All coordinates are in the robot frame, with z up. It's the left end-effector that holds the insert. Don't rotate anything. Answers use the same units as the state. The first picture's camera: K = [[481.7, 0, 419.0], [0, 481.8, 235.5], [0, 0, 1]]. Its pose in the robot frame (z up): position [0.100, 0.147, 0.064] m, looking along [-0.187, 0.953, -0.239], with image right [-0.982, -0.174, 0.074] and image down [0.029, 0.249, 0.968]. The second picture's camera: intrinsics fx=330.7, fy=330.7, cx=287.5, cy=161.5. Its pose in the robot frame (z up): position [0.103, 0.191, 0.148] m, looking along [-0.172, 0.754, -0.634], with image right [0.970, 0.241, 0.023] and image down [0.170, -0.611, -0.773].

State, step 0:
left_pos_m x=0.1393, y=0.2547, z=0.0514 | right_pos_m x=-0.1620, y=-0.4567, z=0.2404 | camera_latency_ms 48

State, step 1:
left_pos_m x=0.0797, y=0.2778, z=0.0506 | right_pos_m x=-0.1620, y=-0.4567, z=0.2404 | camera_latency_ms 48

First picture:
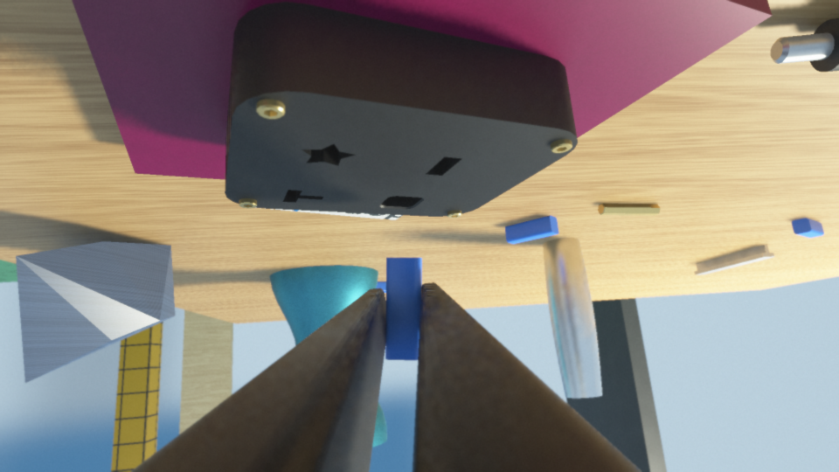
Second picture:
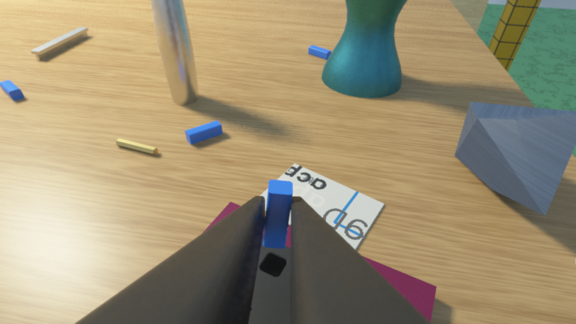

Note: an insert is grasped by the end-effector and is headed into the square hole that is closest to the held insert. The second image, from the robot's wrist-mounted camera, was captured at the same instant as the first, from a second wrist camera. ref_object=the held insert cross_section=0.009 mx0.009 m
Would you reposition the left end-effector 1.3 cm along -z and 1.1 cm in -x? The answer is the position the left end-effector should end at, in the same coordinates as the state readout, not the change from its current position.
x=0.0687, y=0.2778, z=0.0376
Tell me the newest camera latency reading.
48 ms
